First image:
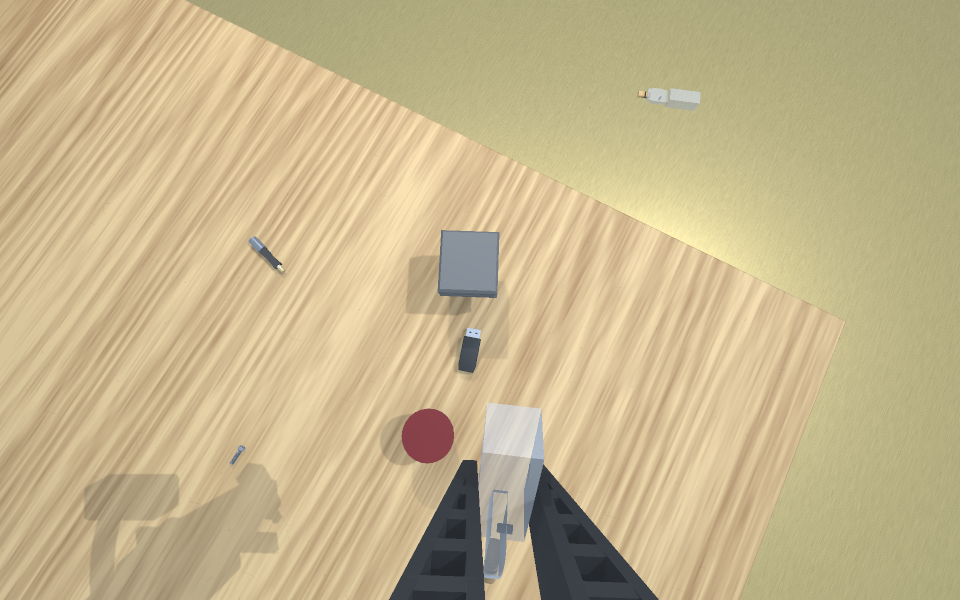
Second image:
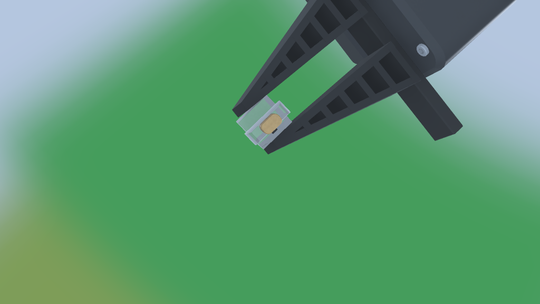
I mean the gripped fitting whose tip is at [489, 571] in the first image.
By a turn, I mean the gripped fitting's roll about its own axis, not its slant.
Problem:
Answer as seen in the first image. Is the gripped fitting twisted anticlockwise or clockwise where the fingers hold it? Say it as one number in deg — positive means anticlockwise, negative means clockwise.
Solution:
-5
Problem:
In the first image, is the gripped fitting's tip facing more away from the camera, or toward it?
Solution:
Away
